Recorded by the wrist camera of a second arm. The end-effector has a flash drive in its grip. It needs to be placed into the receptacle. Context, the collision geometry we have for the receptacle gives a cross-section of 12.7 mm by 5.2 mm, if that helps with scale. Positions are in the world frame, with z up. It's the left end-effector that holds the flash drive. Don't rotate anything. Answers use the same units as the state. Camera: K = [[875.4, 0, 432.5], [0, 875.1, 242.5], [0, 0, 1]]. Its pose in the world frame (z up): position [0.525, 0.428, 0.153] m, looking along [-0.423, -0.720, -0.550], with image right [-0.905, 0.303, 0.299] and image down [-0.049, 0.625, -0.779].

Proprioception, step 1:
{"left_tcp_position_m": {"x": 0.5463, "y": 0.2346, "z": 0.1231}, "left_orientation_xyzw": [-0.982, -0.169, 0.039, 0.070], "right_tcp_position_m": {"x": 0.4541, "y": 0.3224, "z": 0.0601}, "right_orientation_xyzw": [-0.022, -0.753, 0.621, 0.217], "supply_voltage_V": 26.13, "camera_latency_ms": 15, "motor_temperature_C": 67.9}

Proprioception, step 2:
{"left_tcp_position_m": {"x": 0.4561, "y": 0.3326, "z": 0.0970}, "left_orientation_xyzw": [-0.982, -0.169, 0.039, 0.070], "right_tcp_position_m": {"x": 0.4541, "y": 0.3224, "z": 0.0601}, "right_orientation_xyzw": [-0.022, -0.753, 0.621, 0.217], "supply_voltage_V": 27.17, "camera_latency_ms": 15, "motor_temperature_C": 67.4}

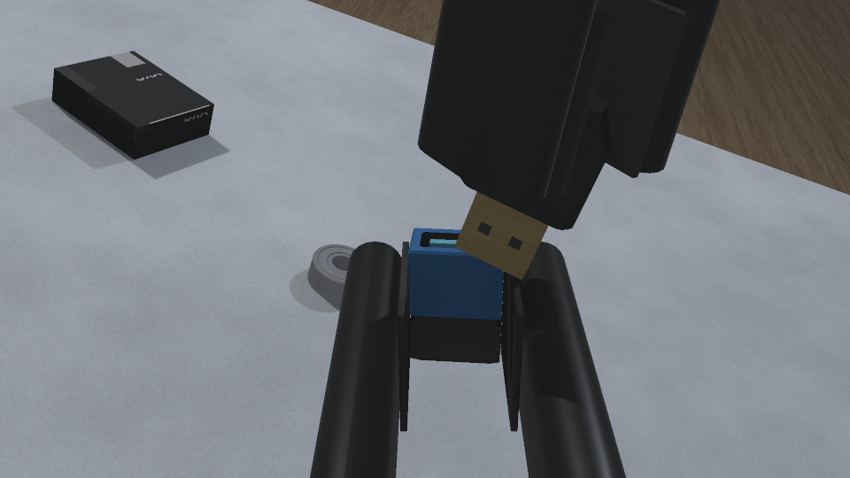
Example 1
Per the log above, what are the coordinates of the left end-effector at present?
{"x": 0.4561, "y": 0.3326, "z": 0.0970}

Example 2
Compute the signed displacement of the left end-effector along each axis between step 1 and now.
{"x": -0.0902, "y": 0.0980, "z": -0.0261}
